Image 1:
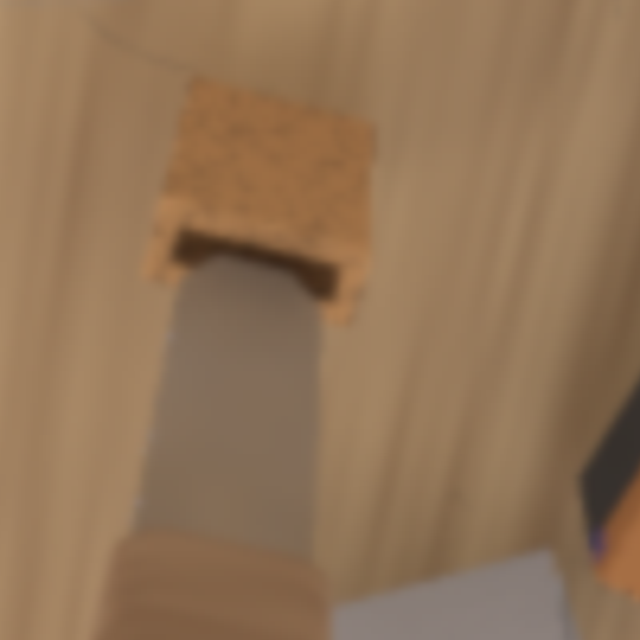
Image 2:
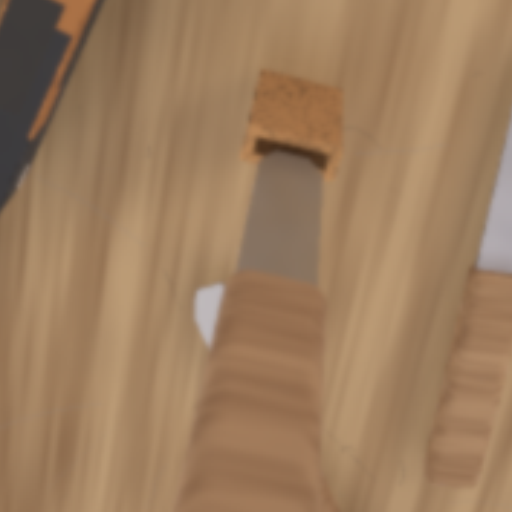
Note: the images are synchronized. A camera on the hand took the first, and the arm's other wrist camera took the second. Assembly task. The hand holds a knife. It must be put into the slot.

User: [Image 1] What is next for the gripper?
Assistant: It's lined up and straight, so guide it straight in.
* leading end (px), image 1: (253, 267)
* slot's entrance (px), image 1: (256, 265)
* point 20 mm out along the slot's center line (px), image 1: (245, 350)
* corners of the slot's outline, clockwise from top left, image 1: (178, 225), (344, 266), (333, 304), (168, 264)
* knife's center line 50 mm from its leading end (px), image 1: (225, 520)
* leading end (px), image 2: (292, 156)
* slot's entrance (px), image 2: (291, 154)
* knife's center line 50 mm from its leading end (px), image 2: (277, 267)
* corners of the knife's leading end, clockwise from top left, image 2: (277, 150), (308, 158), (307, 161), (276, 153)
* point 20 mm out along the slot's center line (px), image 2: (287, 192)
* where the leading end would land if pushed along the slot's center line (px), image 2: (292, 154)
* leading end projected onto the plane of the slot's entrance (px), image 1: (254, 263)

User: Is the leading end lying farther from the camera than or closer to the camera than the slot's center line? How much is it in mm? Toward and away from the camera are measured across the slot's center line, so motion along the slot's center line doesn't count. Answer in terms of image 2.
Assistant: farther, 0.1 mm
